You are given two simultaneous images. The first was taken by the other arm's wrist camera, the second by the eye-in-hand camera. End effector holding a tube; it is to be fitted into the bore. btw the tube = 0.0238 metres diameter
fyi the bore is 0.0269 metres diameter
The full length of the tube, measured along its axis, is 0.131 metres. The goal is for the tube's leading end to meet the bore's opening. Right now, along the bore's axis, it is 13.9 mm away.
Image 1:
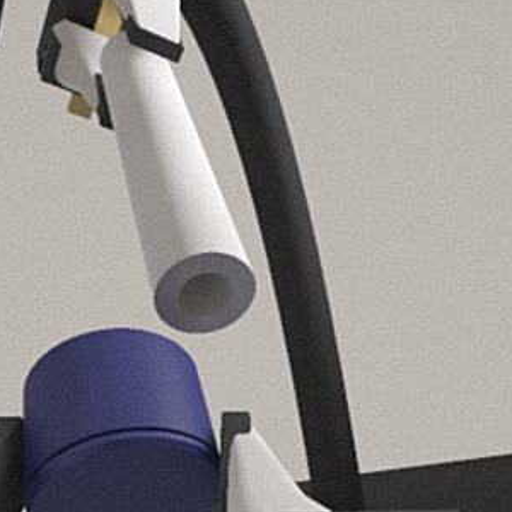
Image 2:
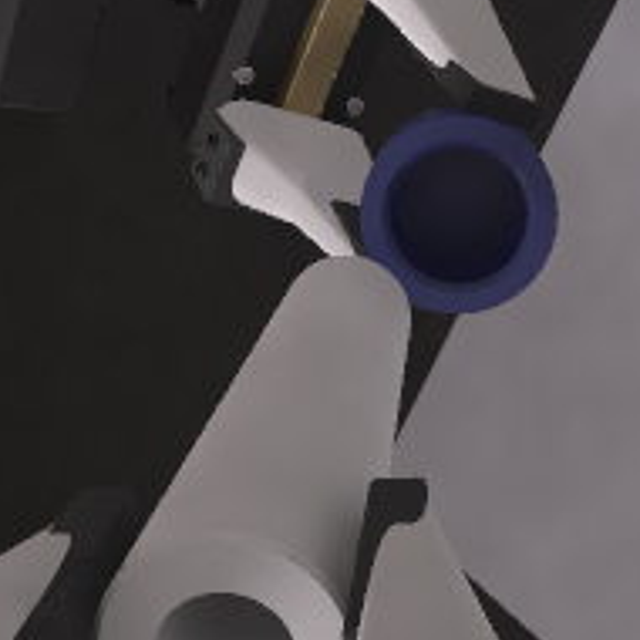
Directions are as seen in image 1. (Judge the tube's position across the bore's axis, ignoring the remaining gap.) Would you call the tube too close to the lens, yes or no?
Yes
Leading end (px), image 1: (205, 295)
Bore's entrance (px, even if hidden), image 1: (113, 392)
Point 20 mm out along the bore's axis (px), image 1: (105, 331)
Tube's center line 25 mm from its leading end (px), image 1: (185, 232)
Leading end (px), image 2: (347, 318)
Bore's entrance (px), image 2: (458, 217)
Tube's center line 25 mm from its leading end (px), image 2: (334, 352)
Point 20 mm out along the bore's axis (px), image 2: (459, 234)
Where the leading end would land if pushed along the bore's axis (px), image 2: (352, 302)
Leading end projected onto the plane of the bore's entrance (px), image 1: (218, 336)
